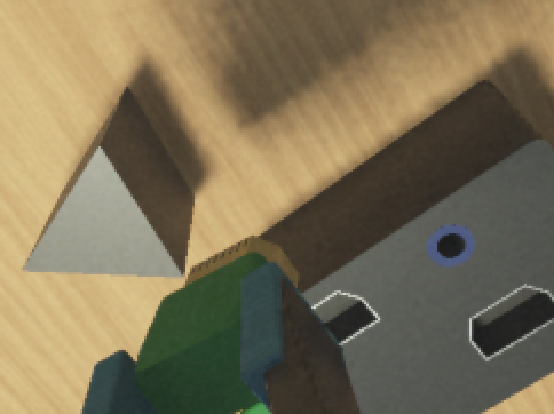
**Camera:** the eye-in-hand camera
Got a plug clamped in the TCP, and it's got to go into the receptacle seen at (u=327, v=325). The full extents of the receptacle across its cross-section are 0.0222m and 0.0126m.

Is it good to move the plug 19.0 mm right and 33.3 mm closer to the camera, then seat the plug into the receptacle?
No. That move goes the wrong way. Swing the plug's back end 8.2° right, pivoting on its leading end. Twist it 4.4° counterclockwise, as seen from its back end. Shift the plug 19.0 mm right and 33.3 mm farther from the camera. Then guide it straight in.
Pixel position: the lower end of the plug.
(238, 273)
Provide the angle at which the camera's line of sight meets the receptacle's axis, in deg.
36.9°
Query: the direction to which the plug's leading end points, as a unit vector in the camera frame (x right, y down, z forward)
[0.15, -0.36, 0.92]
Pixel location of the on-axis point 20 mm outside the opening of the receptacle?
(336, 380)
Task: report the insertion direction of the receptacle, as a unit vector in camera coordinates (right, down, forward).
[0.00, -0.37, 0.93]
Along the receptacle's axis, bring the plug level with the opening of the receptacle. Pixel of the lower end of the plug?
(239, 214)
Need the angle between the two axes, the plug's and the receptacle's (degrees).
8.3°
